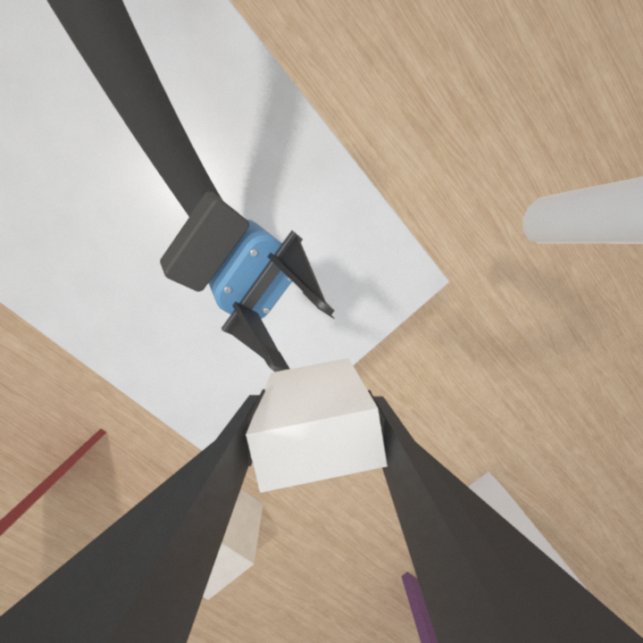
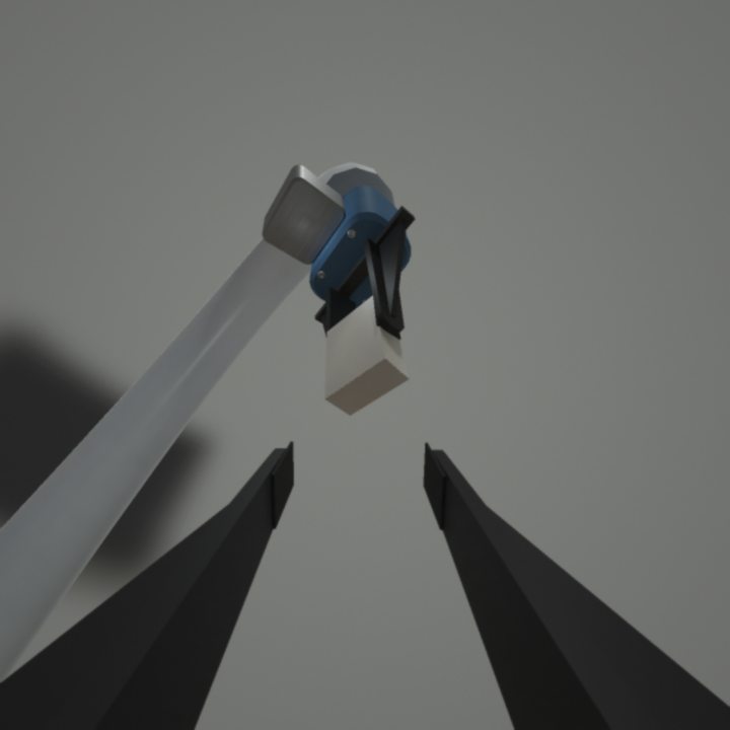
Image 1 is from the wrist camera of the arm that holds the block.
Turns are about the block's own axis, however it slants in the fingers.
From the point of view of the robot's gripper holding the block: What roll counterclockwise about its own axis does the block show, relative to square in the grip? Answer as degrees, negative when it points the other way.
+11
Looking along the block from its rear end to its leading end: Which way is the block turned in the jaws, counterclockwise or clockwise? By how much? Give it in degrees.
11 degrees counterclockwise
